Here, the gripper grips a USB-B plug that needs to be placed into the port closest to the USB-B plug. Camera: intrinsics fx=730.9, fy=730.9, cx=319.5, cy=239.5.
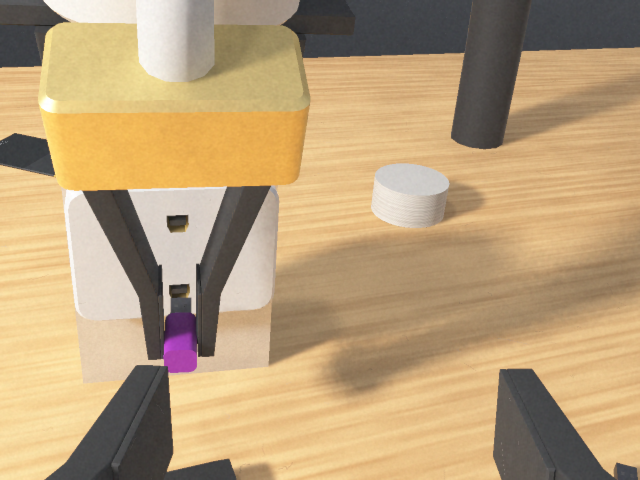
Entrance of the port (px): (179, 292)
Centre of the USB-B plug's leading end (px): (181, 304)
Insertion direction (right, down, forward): [-0.23, -0.50, 0.84]
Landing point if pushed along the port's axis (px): (179, 290)
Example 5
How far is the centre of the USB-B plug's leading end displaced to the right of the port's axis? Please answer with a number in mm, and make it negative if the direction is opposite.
0
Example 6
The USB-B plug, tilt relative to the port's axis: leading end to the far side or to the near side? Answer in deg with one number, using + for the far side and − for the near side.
1
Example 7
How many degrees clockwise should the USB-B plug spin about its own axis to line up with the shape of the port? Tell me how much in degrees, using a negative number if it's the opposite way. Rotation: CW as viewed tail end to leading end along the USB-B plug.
0
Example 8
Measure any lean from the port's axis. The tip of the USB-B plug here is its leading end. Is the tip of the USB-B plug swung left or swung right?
It's swung right.
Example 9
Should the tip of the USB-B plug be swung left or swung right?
It should be swung left.
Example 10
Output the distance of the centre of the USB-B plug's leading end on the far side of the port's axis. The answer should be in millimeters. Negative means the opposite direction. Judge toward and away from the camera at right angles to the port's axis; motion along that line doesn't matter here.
-1
